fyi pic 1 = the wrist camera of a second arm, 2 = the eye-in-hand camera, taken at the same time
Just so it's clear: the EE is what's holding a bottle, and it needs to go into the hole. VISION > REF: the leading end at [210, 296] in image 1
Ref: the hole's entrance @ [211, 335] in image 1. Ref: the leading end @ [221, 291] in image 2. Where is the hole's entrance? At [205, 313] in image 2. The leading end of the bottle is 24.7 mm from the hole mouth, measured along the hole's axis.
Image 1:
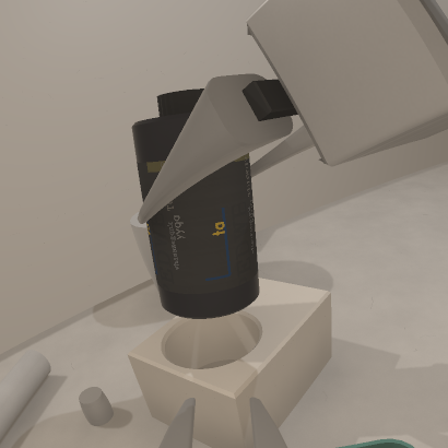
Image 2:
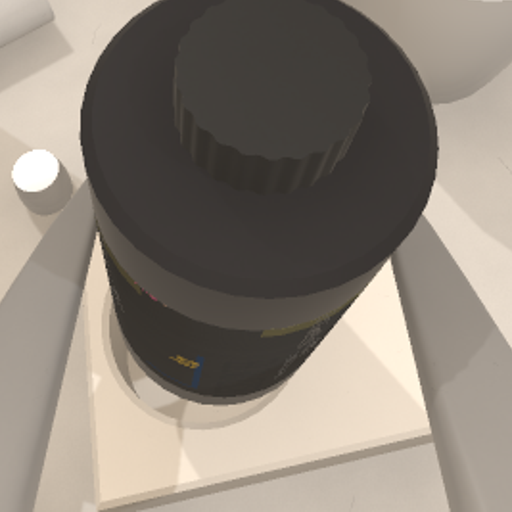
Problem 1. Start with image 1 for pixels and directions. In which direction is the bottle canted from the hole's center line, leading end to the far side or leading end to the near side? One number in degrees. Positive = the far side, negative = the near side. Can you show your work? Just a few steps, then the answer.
If it were straight, the bottle would be seen about 62° from end-on
It's seen about 65° from end-on
Its top leans 65 - 62 = 3° to the far side, so its leading end points to the near side
Answer: -3
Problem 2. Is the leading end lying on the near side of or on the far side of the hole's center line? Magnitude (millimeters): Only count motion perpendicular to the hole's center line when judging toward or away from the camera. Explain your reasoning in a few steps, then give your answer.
Image 1: leading end at [210, 296], hole at [211, 335]
Image 2: leading end at [221, 291], hole at [205, 313]
Let g be the gap along the axis, d the offset away from image 1's camera, and s the offset to the right in image 1
s ≈ 4.5 mm
In image 1 it looks 22.3 mm out along the axis: 0.83 g + 0.55 d - 0.01 s = 22.3
In image 2 it looks 5.4 mm across the axis (right is positive): 0.72 d + 0.69 s = 5.4
Solving: g = 24.8 mm, d = 3.2 mm
Answer: far side, 3.2 mm
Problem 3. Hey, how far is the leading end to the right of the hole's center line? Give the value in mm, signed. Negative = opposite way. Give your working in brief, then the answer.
Leading end at [210, 296], hole at [211, 335]
Gap along the axis ≈ 24.7 mm
Pushed straight in, it lands at [217, 331]
Its miss has a component of 7.4 px right
Scale that way ≈ 1.62 px/mm
Offset = 7.4 / 1.62 = 4.6 mm
Answer: 4.6
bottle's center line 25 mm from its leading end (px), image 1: [205, 256]
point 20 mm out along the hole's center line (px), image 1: [204, 307]
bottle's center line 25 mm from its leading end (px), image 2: [227, 264]
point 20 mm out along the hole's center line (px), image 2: [202, 296]
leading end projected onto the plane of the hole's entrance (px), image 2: [223, 313]
